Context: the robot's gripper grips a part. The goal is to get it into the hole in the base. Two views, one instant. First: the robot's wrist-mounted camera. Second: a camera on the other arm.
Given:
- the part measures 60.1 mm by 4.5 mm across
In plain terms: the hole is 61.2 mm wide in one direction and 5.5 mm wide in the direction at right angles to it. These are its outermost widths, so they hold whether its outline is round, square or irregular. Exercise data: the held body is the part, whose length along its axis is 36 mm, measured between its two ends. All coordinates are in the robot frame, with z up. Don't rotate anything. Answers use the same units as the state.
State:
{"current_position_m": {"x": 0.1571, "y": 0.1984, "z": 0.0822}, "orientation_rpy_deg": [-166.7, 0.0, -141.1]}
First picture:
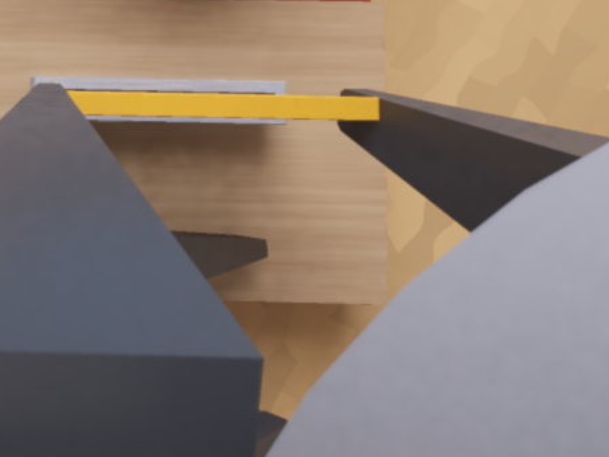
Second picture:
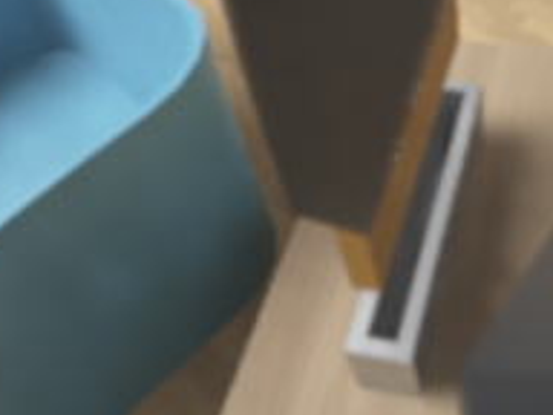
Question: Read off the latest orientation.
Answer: [-166.7, 0.0, -141.1]

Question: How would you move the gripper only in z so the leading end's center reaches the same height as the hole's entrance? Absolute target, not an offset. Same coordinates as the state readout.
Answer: {"x": 0.1571, "y": 0.1984, "z": 0.0671}

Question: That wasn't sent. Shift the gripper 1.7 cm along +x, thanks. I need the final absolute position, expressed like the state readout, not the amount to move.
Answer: {"x": 0.1741, "y": 0.1984, "z": 0.0822}
